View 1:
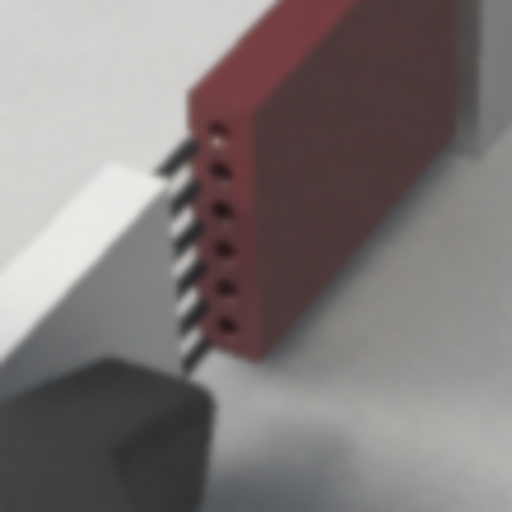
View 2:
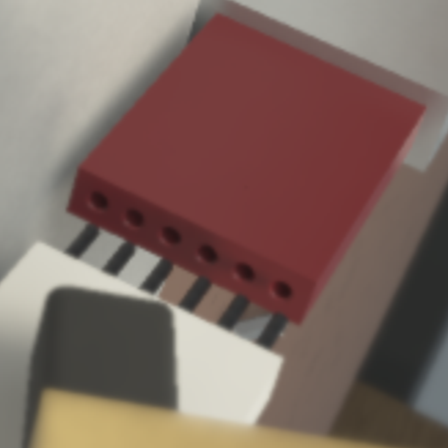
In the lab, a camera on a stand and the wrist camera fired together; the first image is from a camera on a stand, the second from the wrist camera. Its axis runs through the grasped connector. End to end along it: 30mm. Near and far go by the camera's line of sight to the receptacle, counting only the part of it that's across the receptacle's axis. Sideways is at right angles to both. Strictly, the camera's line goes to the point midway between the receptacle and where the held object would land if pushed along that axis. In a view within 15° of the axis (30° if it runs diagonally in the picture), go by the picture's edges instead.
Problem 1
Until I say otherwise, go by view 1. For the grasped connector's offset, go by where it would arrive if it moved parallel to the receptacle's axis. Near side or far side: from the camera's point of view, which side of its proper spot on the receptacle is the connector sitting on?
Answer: Near side

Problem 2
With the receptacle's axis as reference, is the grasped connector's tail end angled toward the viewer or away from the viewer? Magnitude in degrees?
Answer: 0 deg

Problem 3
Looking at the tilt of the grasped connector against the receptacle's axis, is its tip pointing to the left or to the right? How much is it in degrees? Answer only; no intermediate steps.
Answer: 0 deg

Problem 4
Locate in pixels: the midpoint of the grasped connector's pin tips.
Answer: (199, 246)

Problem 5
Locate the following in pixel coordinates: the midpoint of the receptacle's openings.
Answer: (223, 232)

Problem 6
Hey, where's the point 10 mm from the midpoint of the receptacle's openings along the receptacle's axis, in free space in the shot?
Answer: (151, 312)

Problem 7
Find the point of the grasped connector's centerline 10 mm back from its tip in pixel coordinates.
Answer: (125, 327)

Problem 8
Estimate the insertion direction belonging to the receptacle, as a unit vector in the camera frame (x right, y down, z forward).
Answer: [0.38, -0.57, 0.73]

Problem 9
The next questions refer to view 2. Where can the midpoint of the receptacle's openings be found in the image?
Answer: (188, 245)

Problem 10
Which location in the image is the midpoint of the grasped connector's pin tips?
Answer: (184, 274)

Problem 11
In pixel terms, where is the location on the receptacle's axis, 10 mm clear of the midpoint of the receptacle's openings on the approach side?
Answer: (140, 309)

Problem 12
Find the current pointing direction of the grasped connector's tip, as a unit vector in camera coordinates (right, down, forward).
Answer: [0.43, -0.42, 0.80]

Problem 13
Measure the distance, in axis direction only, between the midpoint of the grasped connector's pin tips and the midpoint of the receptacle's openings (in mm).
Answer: 3.5 mm

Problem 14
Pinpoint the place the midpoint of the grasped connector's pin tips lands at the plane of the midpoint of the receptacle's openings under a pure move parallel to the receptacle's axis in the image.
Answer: (200, 252)

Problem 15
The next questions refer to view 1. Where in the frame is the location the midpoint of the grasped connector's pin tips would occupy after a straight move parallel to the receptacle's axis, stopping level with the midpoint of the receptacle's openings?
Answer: (223, 219)
